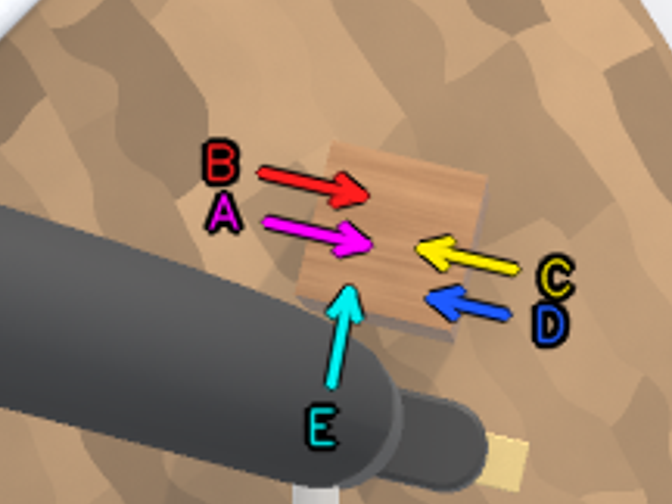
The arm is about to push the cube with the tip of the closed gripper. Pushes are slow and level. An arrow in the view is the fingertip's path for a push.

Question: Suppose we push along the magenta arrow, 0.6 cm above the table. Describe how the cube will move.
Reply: It slides along with almost no turn.

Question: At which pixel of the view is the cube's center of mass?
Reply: (395, 244)

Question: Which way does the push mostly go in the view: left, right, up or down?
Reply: right
